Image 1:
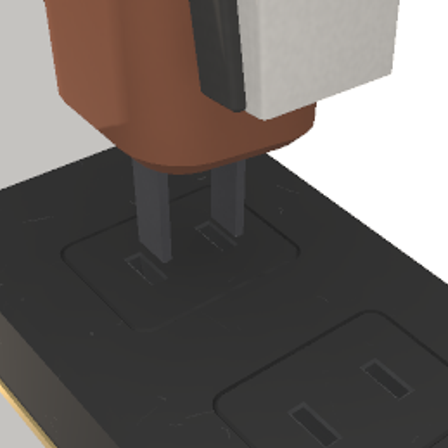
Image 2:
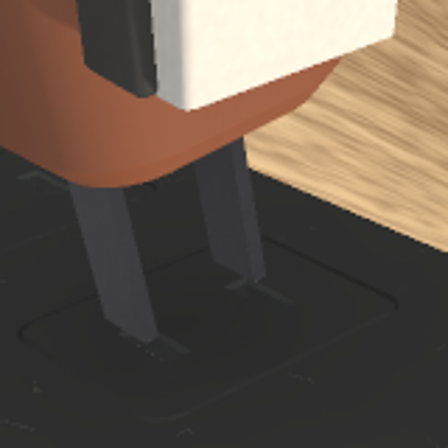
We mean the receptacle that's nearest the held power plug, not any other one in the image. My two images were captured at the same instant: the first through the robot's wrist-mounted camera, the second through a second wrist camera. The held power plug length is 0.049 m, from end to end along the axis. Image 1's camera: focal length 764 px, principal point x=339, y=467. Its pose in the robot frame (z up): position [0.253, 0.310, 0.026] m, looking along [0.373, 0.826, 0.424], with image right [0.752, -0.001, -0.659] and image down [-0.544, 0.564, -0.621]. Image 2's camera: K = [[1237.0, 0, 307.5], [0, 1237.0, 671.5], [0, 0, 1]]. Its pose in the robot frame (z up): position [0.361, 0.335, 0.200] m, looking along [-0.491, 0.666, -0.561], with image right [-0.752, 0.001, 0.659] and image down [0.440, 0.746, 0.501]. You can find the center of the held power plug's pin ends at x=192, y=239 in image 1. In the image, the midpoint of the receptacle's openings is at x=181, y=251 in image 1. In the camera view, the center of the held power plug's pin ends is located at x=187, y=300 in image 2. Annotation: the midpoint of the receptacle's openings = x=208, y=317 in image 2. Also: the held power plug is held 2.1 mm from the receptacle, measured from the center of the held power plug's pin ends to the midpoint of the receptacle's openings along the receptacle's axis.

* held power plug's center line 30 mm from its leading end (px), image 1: x=186, y=23
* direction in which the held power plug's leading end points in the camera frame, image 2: [0.12, 0.66, 0.74]
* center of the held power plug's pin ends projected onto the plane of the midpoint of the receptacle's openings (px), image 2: x=189, y=320
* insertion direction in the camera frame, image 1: [-0.05, 0.60, 0.80]
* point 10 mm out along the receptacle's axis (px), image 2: x=196, y=214
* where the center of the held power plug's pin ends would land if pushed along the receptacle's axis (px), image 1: x=193, y=250
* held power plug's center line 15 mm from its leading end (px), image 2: x=152, y=142

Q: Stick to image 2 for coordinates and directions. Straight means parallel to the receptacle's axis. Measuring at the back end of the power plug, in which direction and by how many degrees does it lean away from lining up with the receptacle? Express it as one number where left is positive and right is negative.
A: +5°

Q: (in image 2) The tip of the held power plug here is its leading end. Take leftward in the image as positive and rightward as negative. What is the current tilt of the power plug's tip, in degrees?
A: -5°

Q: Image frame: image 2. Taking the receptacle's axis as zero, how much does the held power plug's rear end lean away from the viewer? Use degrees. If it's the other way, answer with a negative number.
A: -3

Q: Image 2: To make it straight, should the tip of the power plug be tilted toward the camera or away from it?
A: The tip should be tilted 3° toward the camera.
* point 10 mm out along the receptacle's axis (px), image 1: x=173, y=193
